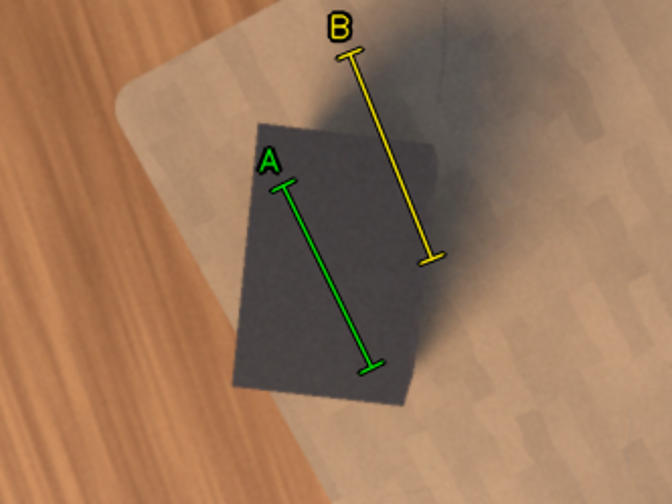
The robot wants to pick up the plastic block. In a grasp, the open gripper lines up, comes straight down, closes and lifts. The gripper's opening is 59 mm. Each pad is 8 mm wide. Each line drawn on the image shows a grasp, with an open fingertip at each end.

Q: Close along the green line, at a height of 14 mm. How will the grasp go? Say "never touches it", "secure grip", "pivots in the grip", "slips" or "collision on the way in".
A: collision on the way in
